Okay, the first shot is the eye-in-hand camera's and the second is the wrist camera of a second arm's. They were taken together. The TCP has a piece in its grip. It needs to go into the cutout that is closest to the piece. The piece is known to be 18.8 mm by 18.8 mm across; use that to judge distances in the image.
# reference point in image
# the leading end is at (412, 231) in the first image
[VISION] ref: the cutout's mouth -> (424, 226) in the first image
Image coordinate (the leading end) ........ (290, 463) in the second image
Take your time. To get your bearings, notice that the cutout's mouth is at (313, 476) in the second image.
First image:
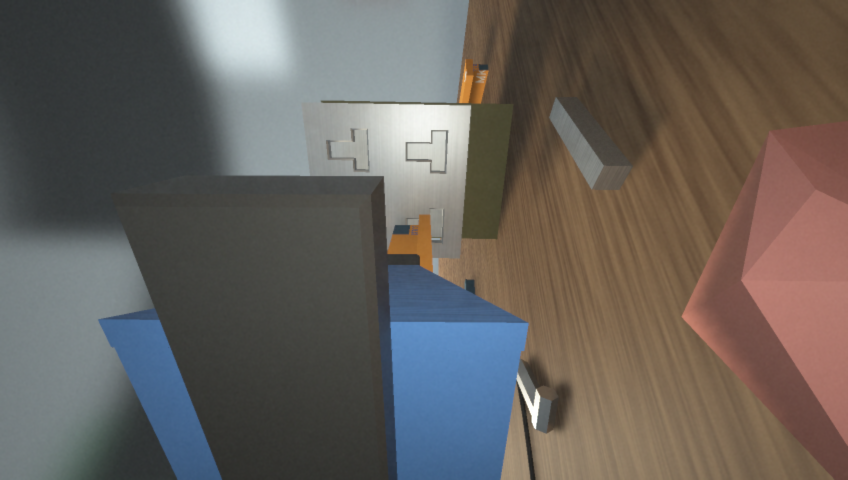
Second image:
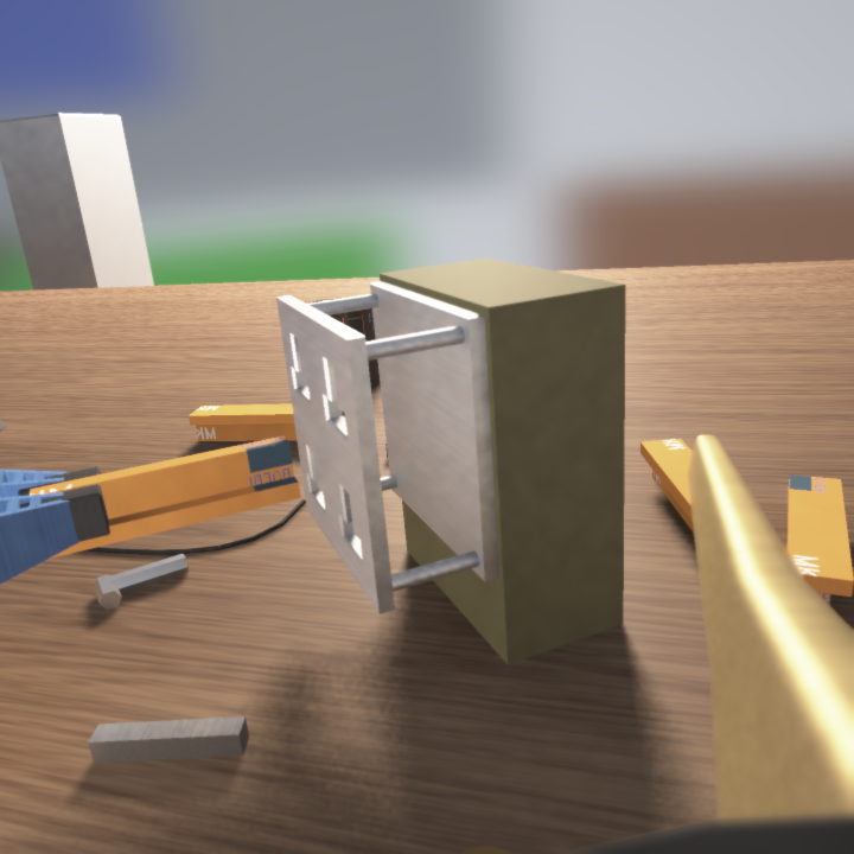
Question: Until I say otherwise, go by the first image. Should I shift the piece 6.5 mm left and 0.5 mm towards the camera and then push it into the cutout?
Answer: No. That move goes the wrong way. Move the piece 6.5 mm right and 0.5 mm towards the camera. Then guide it straight in.
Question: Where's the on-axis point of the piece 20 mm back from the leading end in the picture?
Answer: (411, 245)
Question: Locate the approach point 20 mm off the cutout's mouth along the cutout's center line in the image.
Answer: (424, 239)
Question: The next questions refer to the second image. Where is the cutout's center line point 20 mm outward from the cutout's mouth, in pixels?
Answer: (257, 489)
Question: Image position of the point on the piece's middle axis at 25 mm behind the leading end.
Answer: (218, 480)
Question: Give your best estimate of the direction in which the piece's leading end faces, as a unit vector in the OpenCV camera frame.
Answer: [0.92, -0.20, 0.35]
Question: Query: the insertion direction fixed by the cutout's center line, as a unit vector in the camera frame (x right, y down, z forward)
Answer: [0.92, -0.20, 0.35]
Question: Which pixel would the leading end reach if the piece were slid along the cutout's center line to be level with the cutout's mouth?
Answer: (310, 459)
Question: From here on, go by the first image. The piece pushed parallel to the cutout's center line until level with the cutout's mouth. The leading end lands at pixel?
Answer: (413, 226)
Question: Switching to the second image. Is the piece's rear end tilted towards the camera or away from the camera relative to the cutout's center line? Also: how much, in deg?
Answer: 0°
